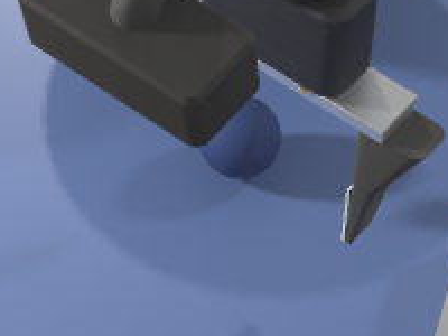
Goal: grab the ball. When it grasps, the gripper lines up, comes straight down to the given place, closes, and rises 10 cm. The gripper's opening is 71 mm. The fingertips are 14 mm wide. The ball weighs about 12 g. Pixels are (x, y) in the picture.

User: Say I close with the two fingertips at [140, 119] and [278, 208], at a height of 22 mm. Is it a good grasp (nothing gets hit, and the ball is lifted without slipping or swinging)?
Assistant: No.
